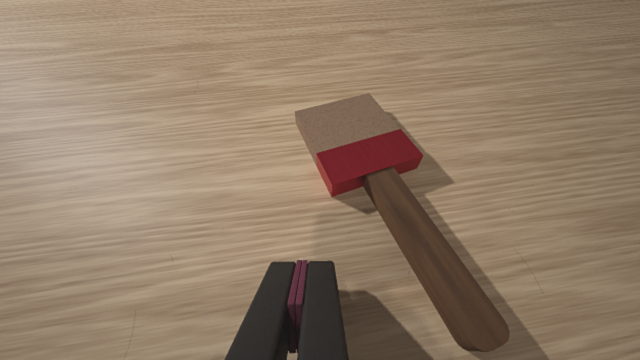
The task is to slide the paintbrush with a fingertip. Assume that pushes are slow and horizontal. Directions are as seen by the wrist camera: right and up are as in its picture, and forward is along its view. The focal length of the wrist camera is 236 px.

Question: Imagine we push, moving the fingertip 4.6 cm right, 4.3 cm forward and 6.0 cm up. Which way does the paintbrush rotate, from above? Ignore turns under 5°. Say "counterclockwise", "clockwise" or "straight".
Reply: straight

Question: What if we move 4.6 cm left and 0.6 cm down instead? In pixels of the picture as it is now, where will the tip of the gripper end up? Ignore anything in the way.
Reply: [204, 290]
